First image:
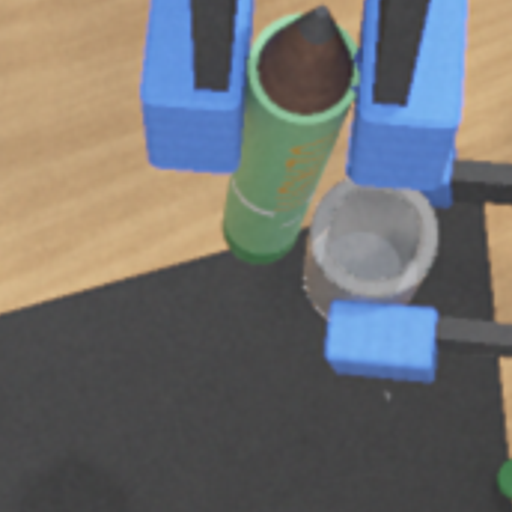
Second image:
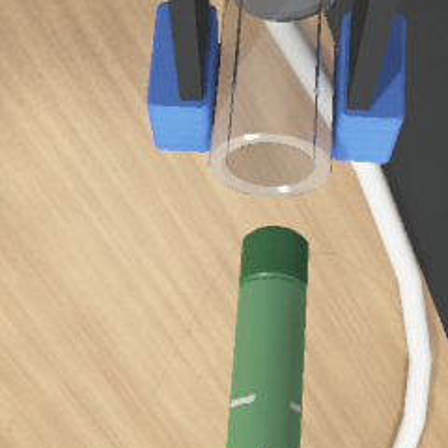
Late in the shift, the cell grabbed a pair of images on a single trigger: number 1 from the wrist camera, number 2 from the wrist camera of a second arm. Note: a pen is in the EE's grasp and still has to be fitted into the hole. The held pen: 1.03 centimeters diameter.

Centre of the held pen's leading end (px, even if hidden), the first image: (259, 228)
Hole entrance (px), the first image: (374, 233)
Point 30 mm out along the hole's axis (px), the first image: (390, 187)
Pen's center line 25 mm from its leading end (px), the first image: (270, 190)
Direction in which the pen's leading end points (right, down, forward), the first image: [0.00, 0.16, 0.99]
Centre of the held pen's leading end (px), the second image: (275, 239)
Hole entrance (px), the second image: (269, 169)
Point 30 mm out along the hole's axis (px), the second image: (256, 368)
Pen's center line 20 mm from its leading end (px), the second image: (268, 359)
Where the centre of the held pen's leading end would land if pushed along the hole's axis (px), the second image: (276, 220)
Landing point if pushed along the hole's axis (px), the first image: (259, 232)

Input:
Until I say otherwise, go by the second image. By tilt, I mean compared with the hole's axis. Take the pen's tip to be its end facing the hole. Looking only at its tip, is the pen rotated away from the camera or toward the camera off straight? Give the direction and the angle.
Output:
Away from the camera, 3°

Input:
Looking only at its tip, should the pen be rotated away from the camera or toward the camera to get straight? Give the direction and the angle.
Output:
Toward the camera, 3°

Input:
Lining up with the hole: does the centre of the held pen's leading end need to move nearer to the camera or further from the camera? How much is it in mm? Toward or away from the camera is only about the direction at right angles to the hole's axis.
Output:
15.8 mm nearer

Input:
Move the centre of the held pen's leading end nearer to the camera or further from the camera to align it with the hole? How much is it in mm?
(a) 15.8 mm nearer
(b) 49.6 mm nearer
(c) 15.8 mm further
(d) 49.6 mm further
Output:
a

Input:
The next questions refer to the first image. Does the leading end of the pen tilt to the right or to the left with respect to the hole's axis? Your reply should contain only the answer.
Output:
Left

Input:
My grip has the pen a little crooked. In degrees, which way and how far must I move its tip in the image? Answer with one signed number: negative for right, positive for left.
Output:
-3°

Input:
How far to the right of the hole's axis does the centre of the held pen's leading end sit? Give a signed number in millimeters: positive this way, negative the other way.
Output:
-15.9
